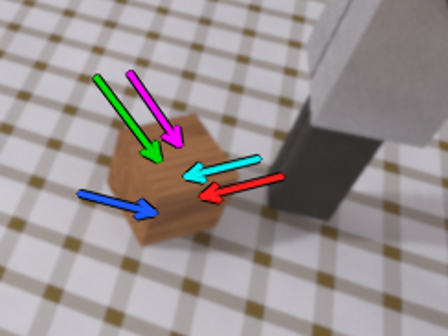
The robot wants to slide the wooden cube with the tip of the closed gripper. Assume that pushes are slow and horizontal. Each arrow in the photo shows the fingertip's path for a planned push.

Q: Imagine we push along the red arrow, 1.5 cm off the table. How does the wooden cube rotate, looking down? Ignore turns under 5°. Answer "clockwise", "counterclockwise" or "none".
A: clockwise
